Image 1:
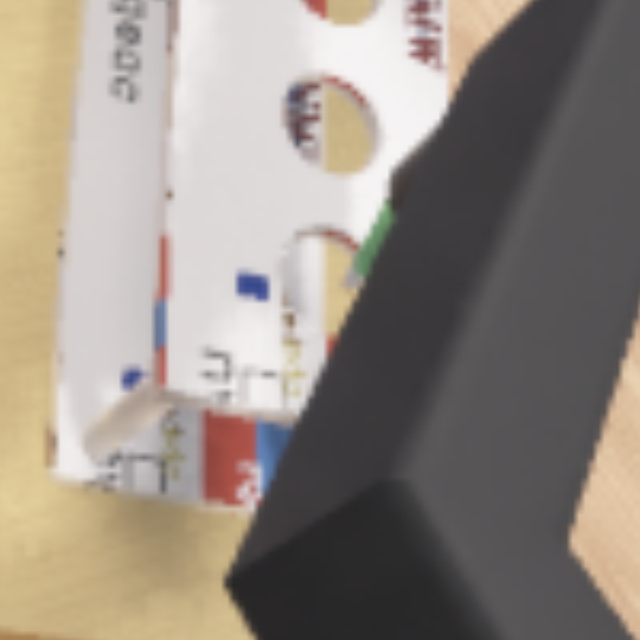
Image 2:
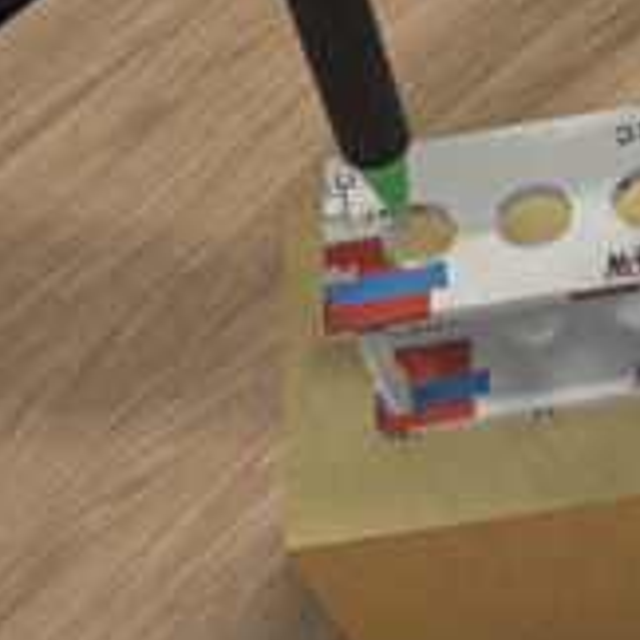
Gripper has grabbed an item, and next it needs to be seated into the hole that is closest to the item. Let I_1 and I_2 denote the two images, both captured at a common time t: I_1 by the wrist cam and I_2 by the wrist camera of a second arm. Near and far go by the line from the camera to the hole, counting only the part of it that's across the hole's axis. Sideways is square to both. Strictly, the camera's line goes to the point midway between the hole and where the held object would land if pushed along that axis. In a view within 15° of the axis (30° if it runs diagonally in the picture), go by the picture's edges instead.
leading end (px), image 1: [347, 284]
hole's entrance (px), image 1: [334, 281]
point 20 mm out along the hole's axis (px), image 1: [415, 220]
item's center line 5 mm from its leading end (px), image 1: [365, 269]
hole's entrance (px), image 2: [417, 235]
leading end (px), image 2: [405, 227]
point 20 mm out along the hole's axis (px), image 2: [390, 168]
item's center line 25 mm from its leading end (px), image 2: [373, 136]
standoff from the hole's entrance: 3 mm
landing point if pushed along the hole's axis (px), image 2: [409, 236]
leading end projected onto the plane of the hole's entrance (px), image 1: [335, 293]
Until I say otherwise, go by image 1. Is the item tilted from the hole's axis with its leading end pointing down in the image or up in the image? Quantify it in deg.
down, 2°
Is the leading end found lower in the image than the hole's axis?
yes
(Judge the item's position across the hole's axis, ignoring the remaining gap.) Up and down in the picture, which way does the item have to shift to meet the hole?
Up
